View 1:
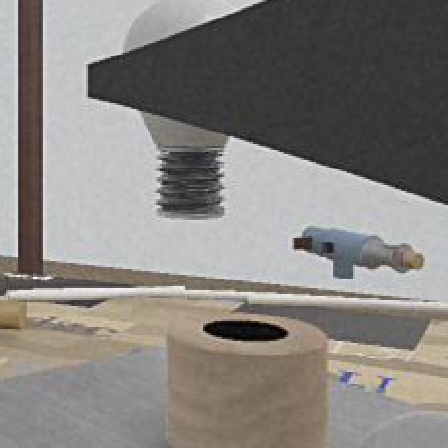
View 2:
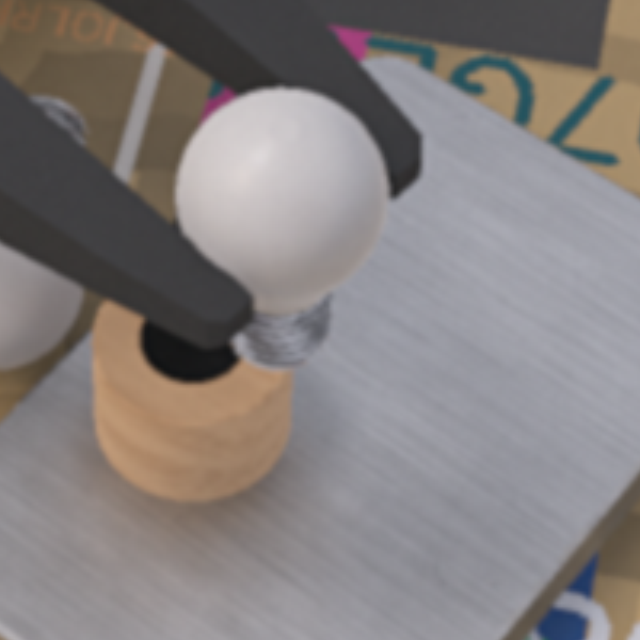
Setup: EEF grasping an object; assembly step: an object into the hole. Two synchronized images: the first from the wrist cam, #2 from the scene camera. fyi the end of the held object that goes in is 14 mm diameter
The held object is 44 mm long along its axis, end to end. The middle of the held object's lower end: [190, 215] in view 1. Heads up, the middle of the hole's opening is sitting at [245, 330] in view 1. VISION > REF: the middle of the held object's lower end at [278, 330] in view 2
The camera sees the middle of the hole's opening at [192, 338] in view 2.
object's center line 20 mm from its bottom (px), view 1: [190, 114]
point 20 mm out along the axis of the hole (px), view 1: [245, 220]
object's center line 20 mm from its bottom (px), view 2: [280, 243]
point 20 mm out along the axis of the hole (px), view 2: [192, 255]
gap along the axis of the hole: 19 mm
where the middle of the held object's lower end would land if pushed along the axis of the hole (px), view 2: [276, 408]
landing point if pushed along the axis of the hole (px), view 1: [190, 311]

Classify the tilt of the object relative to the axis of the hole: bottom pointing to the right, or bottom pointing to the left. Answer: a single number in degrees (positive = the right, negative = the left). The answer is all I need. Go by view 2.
0

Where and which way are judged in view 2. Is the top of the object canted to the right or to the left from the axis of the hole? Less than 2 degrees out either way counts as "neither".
neither

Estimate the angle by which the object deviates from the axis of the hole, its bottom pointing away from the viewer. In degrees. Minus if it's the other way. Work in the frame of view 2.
0

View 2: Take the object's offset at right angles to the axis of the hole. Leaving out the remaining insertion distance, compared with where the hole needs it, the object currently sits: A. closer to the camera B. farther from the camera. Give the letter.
A

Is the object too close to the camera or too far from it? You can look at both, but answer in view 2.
Too close

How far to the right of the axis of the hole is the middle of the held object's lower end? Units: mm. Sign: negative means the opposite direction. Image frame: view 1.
-10
